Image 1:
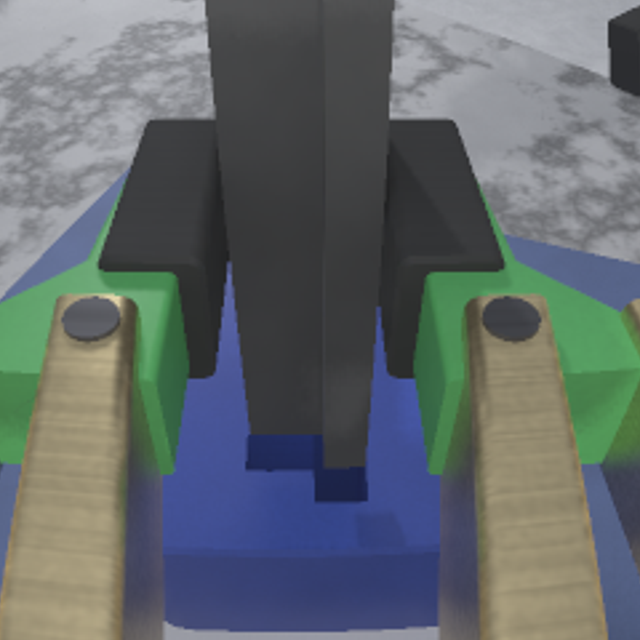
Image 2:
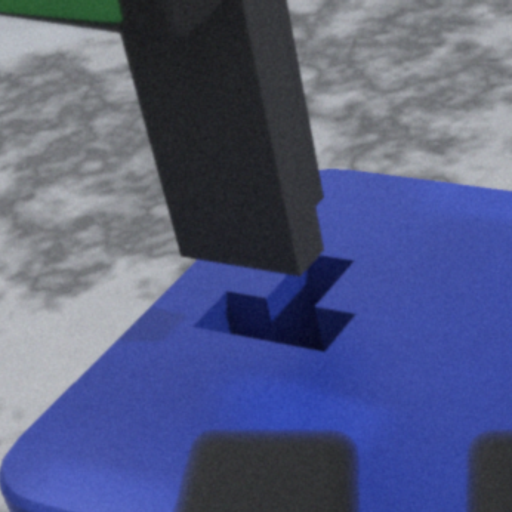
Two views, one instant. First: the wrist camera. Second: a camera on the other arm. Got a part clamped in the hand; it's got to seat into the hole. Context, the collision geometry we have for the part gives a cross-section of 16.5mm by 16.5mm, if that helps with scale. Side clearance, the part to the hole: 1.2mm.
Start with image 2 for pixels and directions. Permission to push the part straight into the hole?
Yes. It's lined up and straight, so guide it straight in.
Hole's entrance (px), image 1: (305, 452)
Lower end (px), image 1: (306, 421)
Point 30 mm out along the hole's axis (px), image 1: (302, 324)
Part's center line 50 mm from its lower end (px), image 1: (299, 132)
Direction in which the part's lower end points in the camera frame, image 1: [0.02, 0.82, 0.58]
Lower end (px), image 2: (274, 229)
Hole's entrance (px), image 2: (295, 296)
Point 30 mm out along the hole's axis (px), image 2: (246, 67)
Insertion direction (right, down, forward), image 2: [0.13, 0.73, 0.67]
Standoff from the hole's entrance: 9.5 mm
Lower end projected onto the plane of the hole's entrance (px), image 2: (288, 296)
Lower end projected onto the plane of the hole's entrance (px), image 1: (307, 456)
